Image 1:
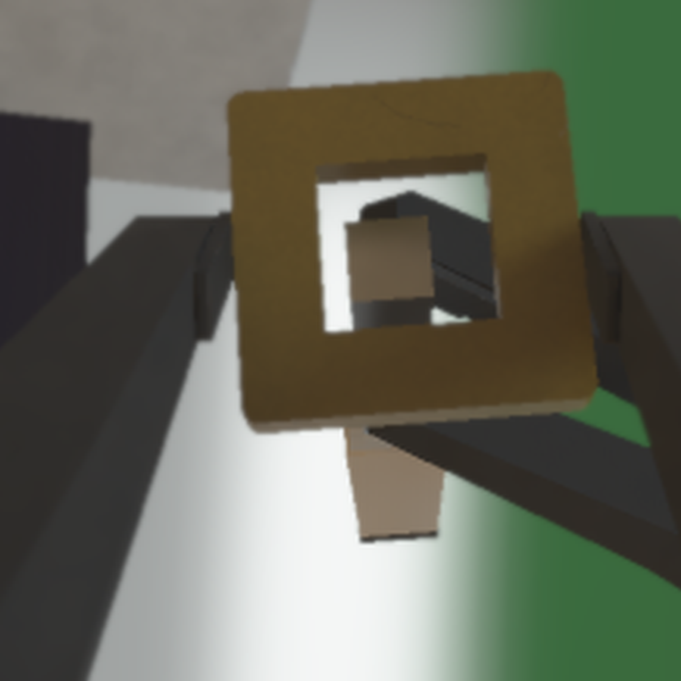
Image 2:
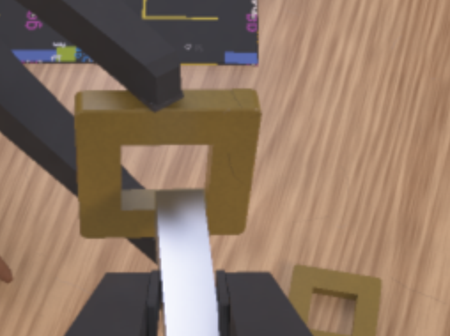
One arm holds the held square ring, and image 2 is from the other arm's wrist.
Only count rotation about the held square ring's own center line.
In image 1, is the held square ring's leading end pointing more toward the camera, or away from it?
away
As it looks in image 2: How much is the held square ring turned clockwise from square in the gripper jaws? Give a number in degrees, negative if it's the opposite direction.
4
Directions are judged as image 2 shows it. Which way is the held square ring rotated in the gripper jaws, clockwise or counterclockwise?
clockwise
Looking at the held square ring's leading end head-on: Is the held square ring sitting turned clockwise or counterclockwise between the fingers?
clockwise
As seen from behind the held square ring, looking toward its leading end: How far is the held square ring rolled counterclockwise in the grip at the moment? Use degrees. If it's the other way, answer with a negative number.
4
